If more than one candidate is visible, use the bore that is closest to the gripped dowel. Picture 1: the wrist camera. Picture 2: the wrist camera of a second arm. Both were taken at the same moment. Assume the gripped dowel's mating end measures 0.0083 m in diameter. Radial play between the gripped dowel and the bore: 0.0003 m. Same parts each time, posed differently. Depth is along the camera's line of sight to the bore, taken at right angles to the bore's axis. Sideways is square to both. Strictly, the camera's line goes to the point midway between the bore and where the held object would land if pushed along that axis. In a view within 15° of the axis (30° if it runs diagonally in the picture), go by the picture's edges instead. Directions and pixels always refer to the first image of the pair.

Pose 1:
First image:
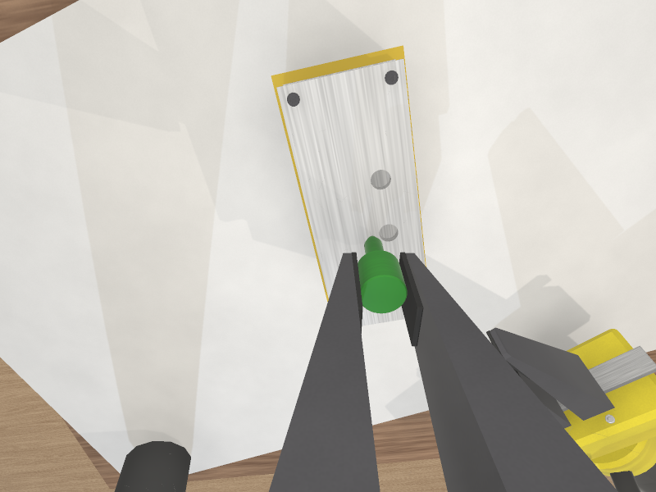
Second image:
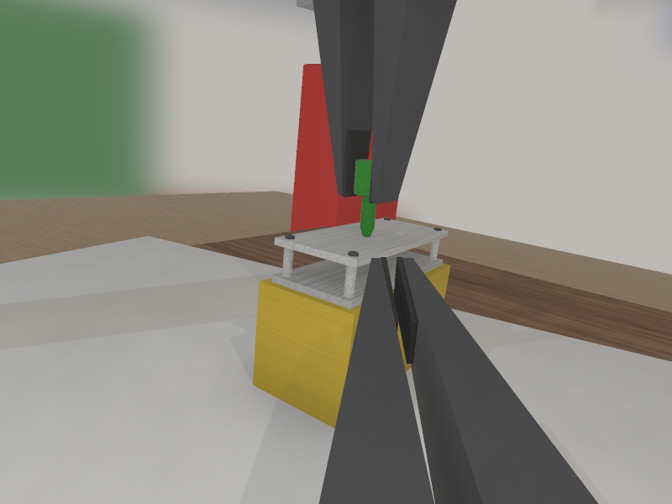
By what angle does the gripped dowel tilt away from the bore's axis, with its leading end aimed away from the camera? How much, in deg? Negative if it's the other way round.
-4
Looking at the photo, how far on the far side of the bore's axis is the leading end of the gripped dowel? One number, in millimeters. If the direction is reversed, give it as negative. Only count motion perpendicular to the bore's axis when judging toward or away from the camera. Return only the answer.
1.0
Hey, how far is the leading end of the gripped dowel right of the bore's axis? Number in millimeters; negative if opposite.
-8.2
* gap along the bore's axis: 0.3 mm

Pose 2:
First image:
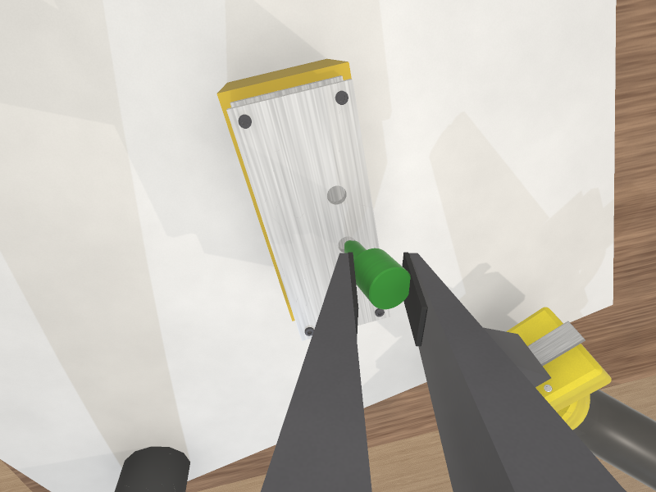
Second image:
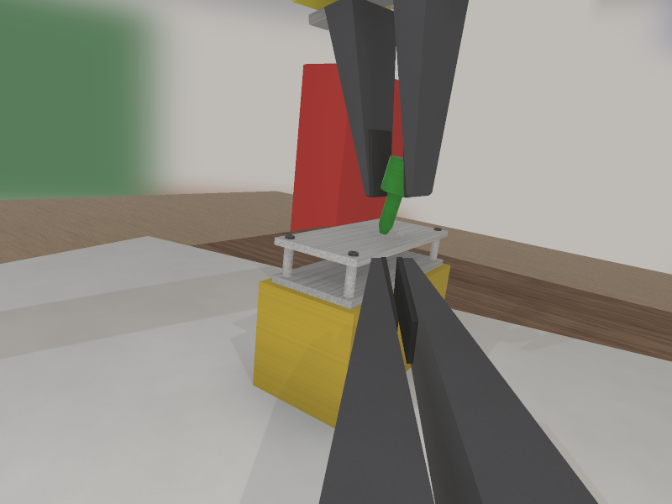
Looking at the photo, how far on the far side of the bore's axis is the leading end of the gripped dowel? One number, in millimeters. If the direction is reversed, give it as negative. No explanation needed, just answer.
-1.6
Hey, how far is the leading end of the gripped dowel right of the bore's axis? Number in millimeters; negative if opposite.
0.7
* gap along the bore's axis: 3.4 mm

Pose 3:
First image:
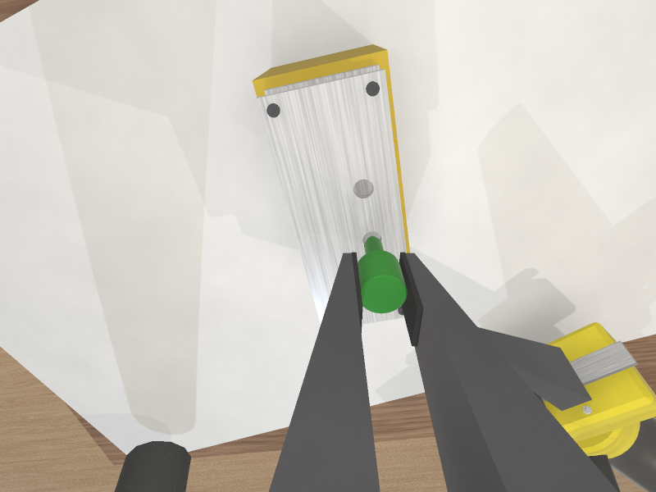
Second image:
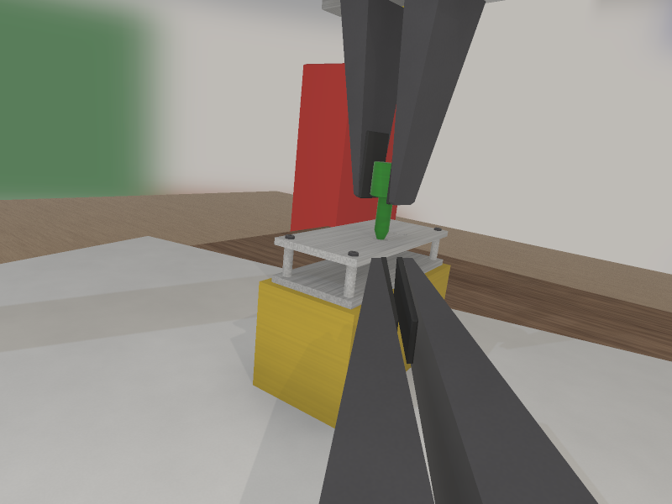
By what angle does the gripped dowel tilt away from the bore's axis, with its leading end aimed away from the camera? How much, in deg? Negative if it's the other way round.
0
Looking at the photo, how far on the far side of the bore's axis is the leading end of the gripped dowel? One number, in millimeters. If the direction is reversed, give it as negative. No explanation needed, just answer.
0.0
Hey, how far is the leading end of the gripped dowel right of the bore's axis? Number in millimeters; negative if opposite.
0.0
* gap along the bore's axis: 0.2 mm
